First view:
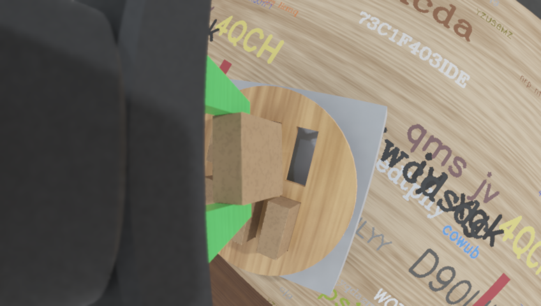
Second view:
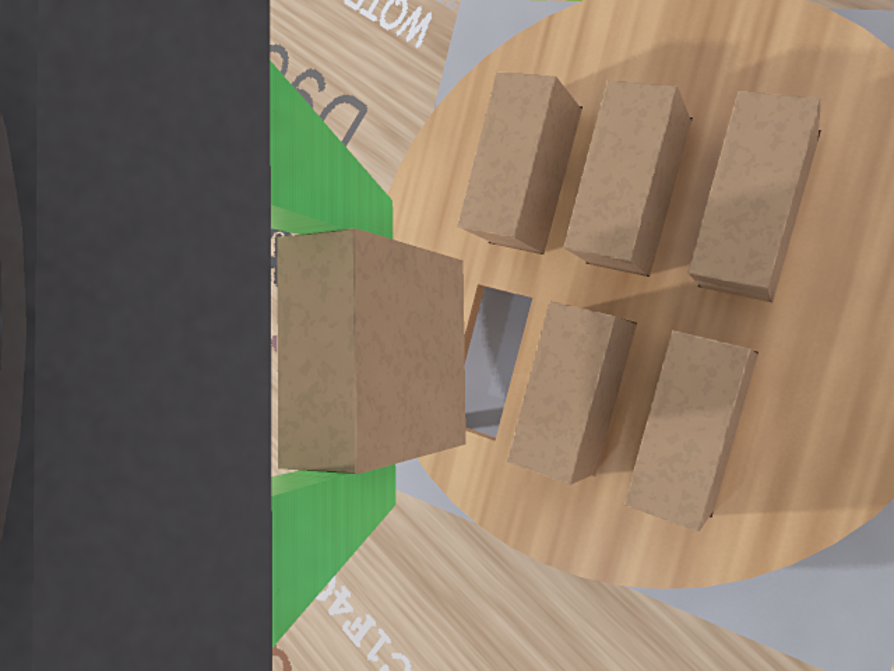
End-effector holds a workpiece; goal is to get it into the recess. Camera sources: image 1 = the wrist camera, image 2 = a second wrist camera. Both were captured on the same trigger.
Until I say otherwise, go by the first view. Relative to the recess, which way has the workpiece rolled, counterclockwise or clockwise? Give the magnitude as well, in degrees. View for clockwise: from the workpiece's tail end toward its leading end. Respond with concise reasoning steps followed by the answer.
Across its leading end, its midline runs from (269, 125) to (270, 193)
Matched to the recess, that would run from (277, 125) to (261, 192)
So it's rolled about 16° counterclockwise
Answer: 16 deg counterclockwise
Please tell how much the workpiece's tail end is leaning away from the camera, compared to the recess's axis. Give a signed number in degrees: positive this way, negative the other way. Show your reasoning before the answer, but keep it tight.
If it were straight, the workpiece would be seen about 26° from end-on
It's seen about 26° from end-on
Its tail end leans 26 - 26 = 0°
Answer: 0
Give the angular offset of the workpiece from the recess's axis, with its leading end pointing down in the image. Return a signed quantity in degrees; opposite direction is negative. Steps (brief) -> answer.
Leading end at (269, 159)
30 mm back along its center line: (240, 159)
If it were straight, that would be at (241, 161)
The difference has a component of 2.5 px up in the image
At about 2.21 px/mm, that's 2.5 / 2.21 = 1.1 mm
Its tail end leans asin(1.1 / 30) = 2° that way, so its leading end points down in the image
Answer: 2
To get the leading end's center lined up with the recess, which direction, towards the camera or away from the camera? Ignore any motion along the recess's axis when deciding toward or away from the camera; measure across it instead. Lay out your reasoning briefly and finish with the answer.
The first view: leading end at (269, 159), recess at (300, 156)
The second view: leading end at (432, 352), recess at (486, 361)
Let g be the gap along the axis, d the offset away from the first view's camera, and s the offset downward in the first view
s ≈ 0.4 mm
In the first view it looks 17.4 mm out along the axis: 0.32 g + 0.95 d = 17.4
In the second view it looks 11.7 mm out along the axis: 0.4 g - 0.91 d + 0.12 s = 11.7
Solving: g = 40.1 mm, d = 4.8 mm
Answer: Towards
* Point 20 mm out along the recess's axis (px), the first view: (290, 157)
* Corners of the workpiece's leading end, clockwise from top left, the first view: (257, 126), (281, 124), (282, 194), (257, 193)
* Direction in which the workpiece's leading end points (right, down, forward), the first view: [0.44, 0.03, 0.90]
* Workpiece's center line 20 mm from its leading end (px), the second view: (382, 352)
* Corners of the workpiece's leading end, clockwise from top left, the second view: (399, 266), (463, 260), (466, 444), (401, 441)
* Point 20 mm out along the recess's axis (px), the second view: (453, 358)
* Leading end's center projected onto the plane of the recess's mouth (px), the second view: (502, 359)
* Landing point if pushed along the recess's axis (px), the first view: (294, 157)
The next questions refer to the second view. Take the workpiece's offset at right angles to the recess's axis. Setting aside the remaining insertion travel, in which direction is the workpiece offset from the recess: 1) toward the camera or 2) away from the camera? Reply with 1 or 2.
1
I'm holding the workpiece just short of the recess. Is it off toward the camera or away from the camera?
It's off toward the camera.
